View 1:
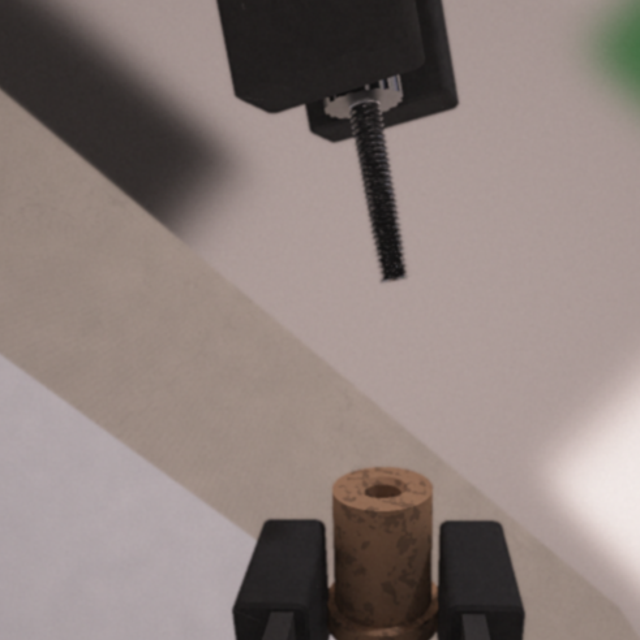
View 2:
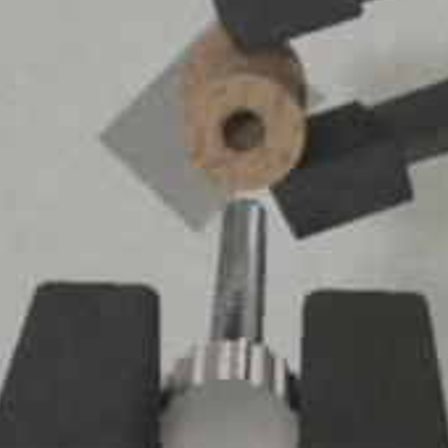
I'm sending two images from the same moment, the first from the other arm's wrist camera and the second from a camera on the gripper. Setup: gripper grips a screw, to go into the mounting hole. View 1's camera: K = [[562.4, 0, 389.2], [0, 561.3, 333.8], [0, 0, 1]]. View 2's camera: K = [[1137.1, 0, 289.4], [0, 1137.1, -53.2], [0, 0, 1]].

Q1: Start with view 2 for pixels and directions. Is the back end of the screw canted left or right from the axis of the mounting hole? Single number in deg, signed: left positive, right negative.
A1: 2
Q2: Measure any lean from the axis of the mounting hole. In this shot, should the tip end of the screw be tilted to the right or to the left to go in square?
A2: It should be tilted to the left.
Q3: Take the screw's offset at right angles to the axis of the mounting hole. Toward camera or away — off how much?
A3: 2.3 mm toward the camera.
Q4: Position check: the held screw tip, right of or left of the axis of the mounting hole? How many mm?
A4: 0.2 mm right
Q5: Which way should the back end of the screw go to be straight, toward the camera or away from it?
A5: Toward the camera, by 11°.
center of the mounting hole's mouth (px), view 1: [382, 487]
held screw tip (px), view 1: [395, 280]
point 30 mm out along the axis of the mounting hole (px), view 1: [381, 308]
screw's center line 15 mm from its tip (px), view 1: [378, 184]
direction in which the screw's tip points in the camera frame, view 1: [0.18, 0.98, 0.07]
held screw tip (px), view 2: [245, 215]
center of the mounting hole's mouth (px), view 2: [243, 133]
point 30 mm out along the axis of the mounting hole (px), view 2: [243, 219]
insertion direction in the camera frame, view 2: [-0.04, -0.16, 0.99]
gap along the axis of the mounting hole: 34.4 mm
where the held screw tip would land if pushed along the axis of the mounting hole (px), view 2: [245, 117]
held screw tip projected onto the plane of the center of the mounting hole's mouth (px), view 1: [395, 489]
